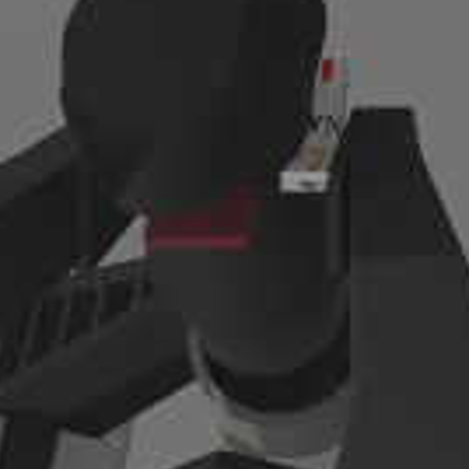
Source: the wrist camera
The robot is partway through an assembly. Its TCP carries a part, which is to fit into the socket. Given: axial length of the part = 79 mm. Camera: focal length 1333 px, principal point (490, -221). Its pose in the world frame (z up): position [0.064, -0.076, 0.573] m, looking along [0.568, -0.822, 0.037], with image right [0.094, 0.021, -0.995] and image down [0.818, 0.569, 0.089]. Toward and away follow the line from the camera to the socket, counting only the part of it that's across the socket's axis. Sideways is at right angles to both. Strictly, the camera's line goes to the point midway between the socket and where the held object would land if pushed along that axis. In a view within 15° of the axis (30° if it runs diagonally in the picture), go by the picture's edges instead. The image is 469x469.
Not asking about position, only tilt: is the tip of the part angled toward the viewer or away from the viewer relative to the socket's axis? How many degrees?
0.7 degrees toward
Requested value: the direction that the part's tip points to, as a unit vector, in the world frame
[0.98, -0.20, 0.09]
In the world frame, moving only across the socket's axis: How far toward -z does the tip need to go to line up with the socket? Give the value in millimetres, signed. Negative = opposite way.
2
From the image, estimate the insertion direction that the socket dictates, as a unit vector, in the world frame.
[0.97, -0.21, 0.09]
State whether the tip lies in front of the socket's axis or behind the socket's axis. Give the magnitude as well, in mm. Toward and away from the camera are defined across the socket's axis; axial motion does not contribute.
2 mm behind
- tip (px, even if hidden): (271, 297)
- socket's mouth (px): (286, 324)
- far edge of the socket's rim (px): (265, 249)
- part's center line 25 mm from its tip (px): (247, 213)
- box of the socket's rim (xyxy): [203, 245, 368, 410]
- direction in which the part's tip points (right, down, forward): [0.00, 0.69, 0.72]
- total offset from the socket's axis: 3 mm
